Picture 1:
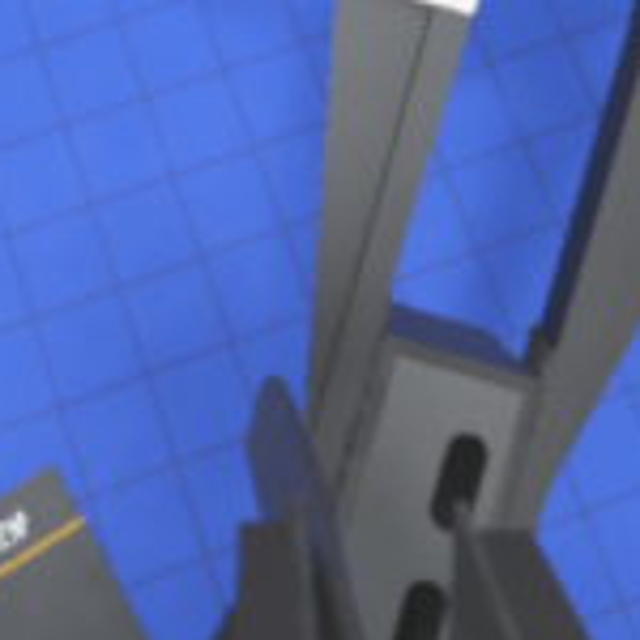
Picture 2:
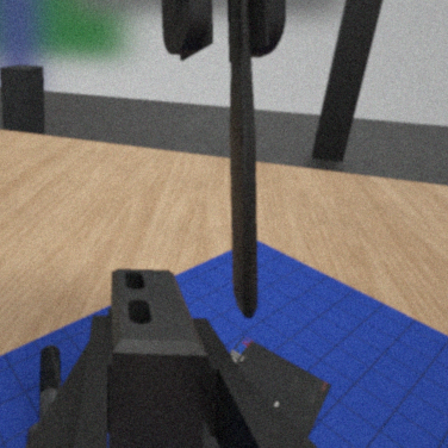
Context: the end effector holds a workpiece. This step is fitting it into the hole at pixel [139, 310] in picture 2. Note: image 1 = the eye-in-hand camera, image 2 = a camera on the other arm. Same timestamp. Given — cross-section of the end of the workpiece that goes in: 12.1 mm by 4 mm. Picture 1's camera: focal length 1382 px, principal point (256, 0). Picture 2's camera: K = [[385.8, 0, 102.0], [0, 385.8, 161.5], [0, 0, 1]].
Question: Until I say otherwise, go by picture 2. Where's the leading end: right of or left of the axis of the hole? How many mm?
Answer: right, 29.7 mm
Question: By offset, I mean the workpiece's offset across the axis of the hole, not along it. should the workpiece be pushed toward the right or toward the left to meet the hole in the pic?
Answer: toward the left
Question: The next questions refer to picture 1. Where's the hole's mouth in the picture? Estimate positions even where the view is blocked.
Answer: (458, 482)
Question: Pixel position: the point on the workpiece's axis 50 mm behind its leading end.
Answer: (295, 513)
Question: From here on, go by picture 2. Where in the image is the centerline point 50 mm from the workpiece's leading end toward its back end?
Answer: (242, 137)
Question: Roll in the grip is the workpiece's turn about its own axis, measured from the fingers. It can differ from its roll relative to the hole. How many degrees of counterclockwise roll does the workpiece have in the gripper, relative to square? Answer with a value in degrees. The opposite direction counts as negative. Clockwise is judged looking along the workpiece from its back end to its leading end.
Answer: -14
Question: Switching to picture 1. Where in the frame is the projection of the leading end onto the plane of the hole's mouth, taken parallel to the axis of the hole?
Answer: (263, 408)
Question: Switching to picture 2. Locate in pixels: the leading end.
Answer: (245, 312)
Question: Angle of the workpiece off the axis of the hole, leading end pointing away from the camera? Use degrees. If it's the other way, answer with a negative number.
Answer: 1
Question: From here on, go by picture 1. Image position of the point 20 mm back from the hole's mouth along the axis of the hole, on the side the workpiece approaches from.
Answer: (478, 522)
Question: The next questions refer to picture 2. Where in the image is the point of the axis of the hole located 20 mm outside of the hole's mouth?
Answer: (141, 244)
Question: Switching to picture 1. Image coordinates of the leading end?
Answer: (263, 410)
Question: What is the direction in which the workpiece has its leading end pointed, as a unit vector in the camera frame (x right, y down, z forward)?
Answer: [-0.06, 0.07, 1.00]
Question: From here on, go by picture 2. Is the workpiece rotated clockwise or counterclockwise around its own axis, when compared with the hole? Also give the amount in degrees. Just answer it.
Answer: counterclockwise, 1°
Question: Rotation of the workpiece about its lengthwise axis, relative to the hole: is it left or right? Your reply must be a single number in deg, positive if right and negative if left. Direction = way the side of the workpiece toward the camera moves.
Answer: 1
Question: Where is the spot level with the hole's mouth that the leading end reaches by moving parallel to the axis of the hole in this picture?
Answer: (244, 317)
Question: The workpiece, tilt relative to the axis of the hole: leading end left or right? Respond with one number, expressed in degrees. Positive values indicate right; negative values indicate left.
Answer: 4
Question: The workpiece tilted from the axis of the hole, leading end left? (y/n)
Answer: no
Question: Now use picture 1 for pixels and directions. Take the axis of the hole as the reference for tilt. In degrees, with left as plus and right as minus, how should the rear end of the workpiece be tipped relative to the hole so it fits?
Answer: +5°
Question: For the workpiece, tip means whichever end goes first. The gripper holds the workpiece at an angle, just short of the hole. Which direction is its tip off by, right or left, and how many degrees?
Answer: Left, 5 degrees
